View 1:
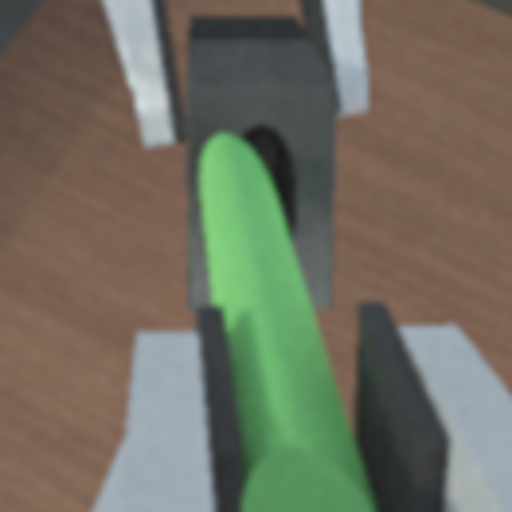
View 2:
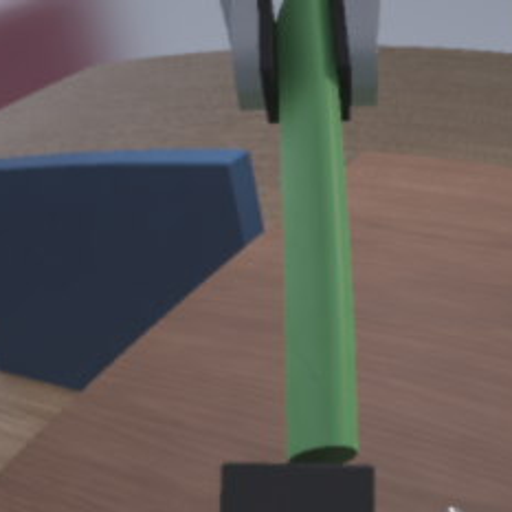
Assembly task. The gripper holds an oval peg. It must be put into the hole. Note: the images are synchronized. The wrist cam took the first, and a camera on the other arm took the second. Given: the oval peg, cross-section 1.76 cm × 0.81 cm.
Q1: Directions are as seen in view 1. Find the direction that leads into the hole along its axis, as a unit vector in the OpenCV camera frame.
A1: [0.02, -0.20, 0.98]
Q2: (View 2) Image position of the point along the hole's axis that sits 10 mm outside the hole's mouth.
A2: (303, 406)
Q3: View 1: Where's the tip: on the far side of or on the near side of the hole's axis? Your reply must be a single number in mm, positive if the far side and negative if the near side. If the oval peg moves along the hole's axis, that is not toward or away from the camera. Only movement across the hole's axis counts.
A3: -0.4
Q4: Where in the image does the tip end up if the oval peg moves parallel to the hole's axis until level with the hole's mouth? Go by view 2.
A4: (320, 481)
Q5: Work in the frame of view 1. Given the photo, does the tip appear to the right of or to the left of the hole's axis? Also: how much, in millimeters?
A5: left, 2.3 mm
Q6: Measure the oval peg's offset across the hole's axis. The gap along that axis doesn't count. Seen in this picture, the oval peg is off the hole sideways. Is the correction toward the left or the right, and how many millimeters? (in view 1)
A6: Toward the right, 2.3 mm
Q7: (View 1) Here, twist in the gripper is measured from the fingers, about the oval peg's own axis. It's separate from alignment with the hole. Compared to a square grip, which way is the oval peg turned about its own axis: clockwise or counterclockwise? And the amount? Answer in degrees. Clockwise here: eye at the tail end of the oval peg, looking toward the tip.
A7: counterclockwise, 17°
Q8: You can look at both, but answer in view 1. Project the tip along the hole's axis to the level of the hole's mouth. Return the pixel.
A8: (240, 201)
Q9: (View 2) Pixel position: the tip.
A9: (320, 459)
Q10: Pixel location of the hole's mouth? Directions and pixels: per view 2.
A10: (302, 481)
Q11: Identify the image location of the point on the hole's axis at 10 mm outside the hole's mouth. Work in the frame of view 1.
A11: (265, 226)
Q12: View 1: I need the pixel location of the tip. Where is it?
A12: (241, 208)
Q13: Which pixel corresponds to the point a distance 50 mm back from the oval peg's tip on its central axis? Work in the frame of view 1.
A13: (281, 388)
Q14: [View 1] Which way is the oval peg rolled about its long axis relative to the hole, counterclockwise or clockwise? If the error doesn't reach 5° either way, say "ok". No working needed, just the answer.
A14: counterclockwise
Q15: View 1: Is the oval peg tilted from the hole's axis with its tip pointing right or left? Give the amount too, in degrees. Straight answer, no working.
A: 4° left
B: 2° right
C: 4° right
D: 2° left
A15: D
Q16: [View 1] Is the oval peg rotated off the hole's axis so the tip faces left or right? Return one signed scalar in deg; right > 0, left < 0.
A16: -2
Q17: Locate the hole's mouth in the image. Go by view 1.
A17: (261, 201)
